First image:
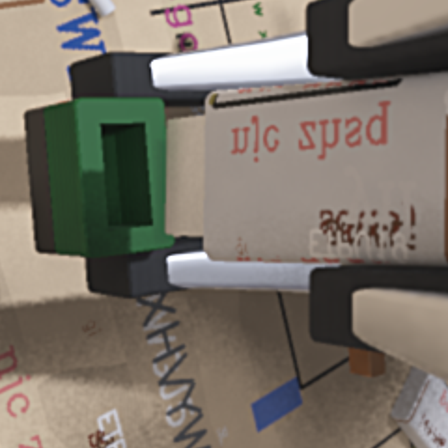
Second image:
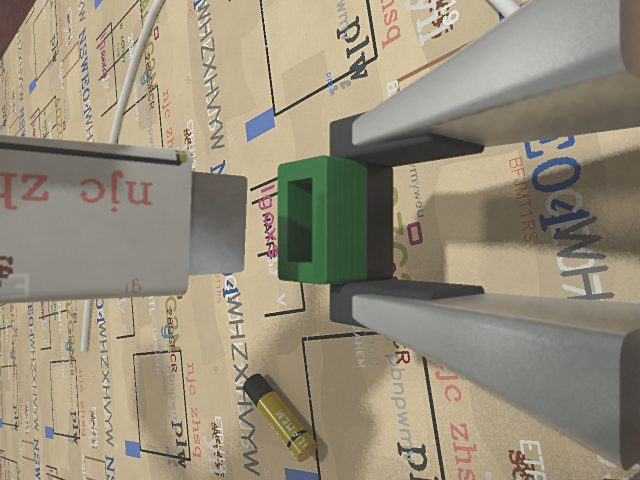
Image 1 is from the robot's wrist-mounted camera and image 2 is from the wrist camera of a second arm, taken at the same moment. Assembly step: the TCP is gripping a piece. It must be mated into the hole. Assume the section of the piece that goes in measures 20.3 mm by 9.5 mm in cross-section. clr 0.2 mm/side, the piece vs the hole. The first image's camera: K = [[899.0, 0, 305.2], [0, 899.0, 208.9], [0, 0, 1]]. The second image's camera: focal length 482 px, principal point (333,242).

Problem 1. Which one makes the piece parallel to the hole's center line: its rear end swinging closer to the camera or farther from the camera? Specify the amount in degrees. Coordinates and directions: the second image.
0.3° farther

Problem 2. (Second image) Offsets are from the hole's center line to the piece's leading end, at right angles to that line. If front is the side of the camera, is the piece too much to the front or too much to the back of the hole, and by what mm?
Too much to the front, 2 mm.

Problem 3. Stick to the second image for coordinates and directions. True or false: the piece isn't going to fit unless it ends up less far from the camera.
False

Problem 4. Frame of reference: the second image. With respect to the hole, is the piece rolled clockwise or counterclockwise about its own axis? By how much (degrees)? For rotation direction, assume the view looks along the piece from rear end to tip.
5.4° clockwise

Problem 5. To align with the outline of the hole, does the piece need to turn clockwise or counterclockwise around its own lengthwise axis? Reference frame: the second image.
counterclockwise
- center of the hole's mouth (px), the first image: (127,175)
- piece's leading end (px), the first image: (187,177)
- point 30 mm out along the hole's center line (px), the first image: (214,170)
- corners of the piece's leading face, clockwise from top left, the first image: (166,122), (208,126), (207,230), (165,231)
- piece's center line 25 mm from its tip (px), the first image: (273,175)
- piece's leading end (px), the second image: (234,223)
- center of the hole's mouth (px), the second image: (299,221)
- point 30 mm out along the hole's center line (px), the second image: (184,216)
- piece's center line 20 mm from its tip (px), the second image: (142,221)
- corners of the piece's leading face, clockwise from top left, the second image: (226,178), (247,178), (244,269), (222,264)
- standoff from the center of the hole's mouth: 19 mm
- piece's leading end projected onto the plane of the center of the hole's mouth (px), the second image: (303,225)
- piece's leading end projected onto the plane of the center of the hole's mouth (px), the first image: (134,180)

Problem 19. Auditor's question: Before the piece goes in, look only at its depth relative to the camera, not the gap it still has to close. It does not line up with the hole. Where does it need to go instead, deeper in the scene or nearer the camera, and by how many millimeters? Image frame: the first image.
Nearer the camera, 2 mm
